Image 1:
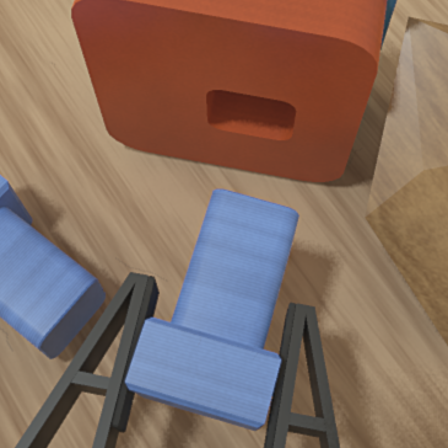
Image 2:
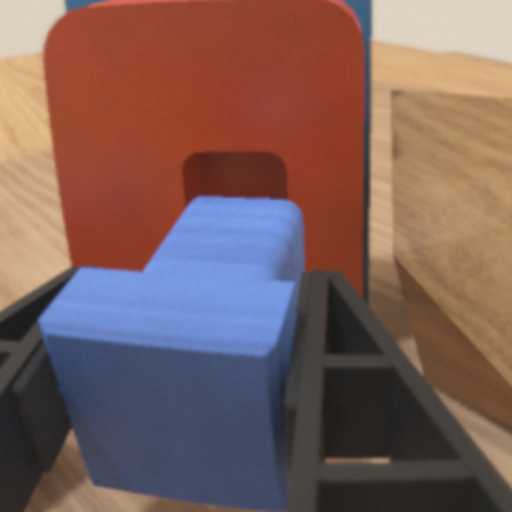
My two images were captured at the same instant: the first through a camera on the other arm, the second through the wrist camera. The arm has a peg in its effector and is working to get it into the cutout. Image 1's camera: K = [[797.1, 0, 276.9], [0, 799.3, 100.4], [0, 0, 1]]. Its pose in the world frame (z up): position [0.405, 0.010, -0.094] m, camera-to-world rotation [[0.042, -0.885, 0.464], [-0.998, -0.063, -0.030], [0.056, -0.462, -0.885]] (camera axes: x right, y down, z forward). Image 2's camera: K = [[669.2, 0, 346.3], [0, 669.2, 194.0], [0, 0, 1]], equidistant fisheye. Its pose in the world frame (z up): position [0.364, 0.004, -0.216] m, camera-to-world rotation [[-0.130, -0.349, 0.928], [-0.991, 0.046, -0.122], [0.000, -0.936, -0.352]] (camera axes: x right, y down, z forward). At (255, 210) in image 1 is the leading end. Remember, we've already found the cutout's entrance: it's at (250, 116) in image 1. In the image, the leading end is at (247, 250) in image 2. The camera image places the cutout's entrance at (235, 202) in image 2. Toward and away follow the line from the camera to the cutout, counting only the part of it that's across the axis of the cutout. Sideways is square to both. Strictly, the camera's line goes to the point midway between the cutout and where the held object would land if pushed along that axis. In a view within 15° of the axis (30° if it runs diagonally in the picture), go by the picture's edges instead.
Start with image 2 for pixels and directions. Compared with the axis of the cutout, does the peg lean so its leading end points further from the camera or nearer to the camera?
Nearer

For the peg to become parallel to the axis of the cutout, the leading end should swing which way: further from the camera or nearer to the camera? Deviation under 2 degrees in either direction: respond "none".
Further

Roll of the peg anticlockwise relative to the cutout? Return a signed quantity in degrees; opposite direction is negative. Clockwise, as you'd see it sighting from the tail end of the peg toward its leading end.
0

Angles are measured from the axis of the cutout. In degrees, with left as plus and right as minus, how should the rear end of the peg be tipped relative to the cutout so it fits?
-4°

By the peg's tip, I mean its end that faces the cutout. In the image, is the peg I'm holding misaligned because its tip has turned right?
Yes

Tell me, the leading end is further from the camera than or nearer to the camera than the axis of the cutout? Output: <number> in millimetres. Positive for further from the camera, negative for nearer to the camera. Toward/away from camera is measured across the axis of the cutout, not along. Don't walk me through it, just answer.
-2.3

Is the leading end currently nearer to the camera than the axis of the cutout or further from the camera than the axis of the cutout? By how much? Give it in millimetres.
Nearer, 2.3 mm
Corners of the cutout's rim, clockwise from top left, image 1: (205, 87), (297, 103), (290, 142), (207, 127)
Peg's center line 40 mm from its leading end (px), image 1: (201, 394)
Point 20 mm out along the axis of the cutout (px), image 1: (233, 194)
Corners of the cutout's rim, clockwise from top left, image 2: (180, 152), (286, 151), (289, 250), (189, 249)
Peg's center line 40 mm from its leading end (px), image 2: (174, 412)
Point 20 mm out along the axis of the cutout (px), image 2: (217, 244)
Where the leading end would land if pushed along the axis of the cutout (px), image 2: (263, 200)
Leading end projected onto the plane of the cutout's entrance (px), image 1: (273, 119)

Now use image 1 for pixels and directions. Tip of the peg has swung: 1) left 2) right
2
